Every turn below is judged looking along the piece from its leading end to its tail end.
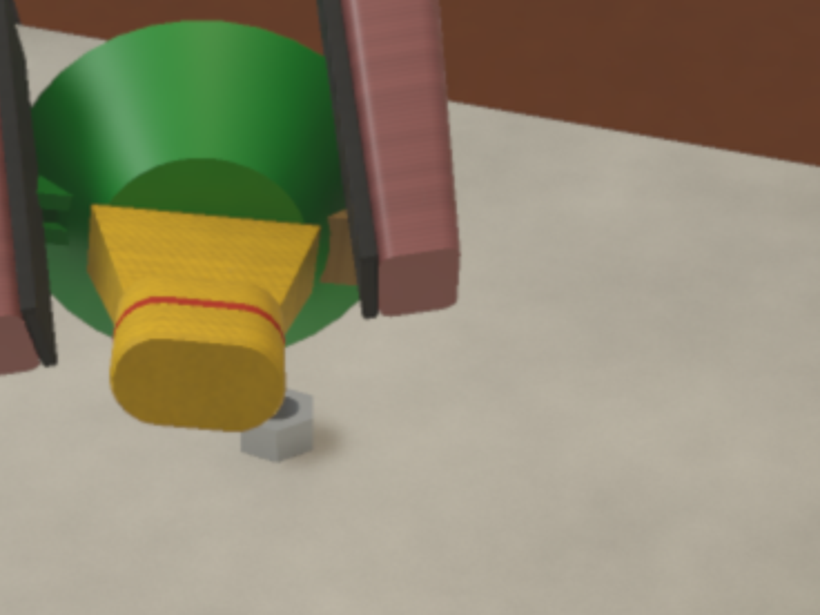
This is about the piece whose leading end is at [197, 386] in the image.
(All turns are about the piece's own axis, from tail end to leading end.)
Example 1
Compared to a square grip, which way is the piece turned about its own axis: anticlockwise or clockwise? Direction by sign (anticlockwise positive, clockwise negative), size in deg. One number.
-14
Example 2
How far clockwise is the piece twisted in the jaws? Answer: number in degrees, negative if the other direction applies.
14
